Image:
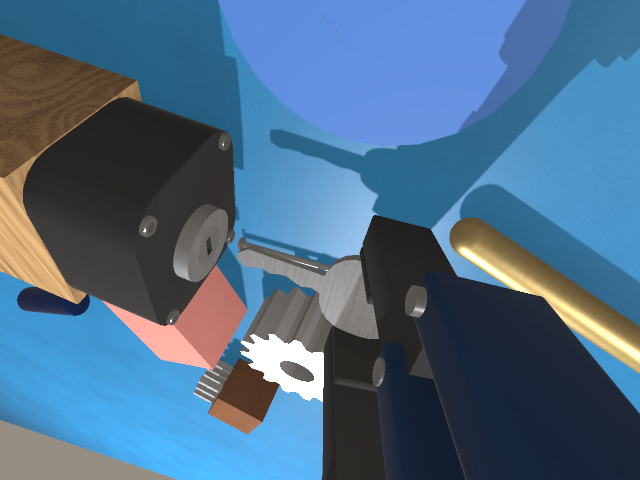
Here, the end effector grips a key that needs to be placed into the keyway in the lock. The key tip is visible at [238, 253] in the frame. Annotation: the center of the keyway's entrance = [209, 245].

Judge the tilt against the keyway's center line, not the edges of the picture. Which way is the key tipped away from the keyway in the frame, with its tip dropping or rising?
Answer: dropping
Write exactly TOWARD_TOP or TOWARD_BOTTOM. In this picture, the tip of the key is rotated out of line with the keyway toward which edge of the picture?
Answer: TOWARD_BOTTOM
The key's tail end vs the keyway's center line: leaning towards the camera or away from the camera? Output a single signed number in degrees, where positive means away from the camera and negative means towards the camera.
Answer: -1.2
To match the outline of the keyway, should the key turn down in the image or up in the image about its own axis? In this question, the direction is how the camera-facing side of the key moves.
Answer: down
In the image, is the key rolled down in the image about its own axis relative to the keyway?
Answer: no
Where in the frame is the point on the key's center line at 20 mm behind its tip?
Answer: [301, 276]
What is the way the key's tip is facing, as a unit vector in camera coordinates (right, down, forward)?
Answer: [-0.94, -0.32, 0.16]
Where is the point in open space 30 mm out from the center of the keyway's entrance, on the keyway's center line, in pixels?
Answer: [302, 282]
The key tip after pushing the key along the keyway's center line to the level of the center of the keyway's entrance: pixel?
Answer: [211, 243]
